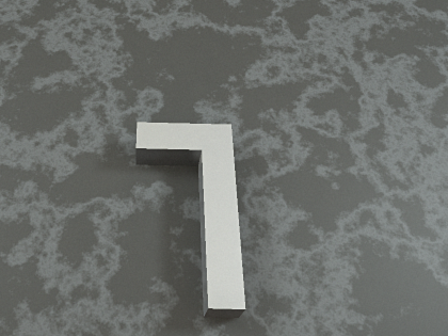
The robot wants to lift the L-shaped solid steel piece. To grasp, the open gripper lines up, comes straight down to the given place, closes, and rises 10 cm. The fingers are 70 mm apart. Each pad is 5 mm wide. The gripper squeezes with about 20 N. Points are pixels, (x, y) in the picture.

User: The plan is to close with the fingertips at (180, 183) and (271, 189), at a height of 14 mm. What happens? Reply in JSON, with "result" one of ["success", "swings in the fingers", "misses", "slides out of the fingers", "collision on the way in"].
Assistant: {"result": "success"}
